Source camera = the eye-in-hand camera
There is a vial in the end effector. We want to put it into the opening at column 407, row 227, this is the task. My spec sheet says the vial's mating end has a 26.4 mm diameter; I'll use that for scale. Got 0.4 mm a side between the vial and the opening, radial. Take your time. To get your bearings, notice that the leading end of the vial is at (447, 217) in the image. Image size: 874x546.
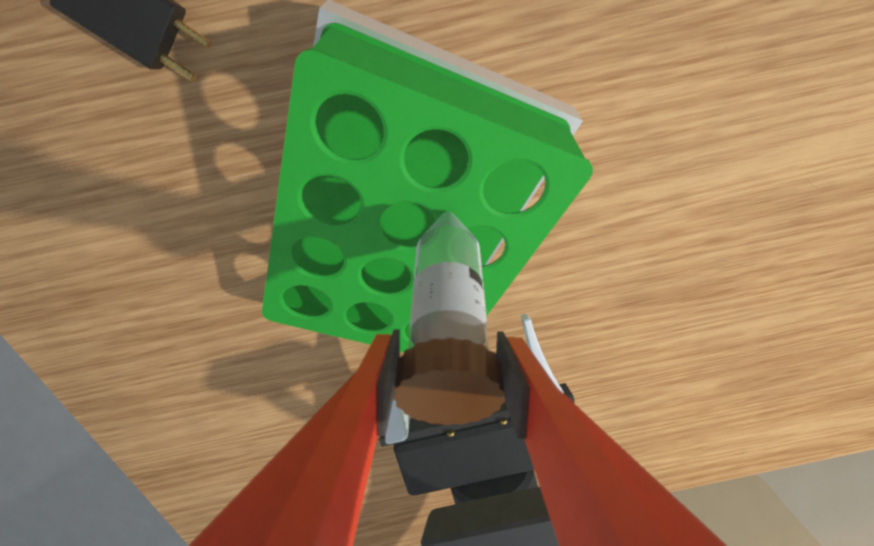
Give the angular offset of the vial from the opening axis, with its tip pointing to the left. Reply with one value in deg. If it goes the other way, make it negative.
0
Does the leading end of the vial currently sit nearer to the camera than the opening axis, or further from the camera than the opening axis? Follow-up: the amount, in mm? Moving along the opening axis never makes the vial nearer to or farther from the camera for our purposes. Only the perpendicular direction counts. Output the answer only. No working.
nearer, 8.2 mm
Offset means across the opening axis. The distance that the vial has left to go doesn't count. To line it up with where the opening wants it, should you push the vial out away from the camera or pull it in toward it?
Push out
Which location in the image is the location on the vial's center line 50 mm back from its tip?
(448, 297)
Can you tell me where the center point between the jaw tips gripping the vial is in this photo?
(448, 349)
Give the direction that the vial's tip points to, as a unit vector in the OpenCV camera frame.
[0.02, -0.69, 0.73]
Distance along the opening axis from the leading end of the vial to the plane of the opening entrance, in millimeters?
2.0 mm
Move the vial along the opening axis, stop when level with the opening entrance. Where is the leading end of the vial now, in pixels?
(447, 215)
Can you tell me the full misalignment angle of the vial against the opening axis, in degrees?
0°
